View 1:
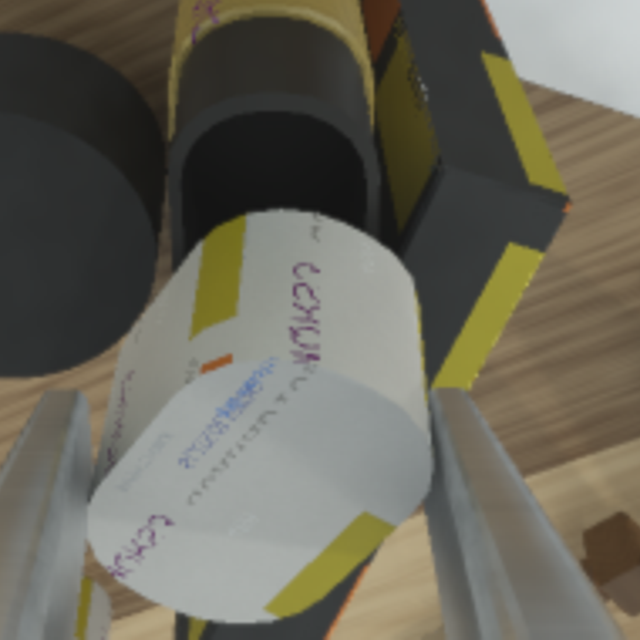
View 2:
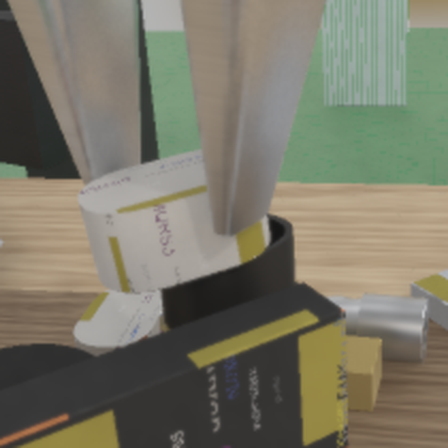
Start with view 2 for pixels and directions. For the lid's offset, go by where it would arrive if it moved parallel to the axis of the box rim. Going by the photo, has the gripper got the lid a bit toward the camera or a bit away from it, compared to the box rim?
A bit toward the camera, 9.0 mm.
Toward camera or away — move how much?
9.0 mm away from the camera.
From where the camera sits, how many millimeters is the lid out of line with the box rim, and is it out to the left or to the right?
10.8 mm, to the left
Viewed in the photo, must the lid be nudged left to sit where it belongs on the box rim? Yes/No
No
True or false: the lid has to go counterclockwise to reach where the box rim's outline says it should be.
True.
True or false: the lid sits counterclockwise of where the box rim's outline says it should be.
False.
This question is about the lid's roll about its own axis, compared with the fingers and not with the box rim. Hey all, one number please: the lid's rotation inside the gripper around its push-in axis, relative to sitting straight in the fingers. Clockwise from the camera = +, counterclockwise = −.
31.3°
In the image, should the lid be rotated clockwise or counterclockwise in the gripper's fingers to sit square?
counterclockwise
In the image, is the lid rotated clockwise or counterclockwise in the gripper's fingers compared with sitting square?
clockwise
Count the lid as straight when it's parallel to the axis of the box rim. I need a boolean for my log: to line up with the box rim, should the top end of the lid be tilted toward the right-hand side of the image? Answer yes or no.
yes
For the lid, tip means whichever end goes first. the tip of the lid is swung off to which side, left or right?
right
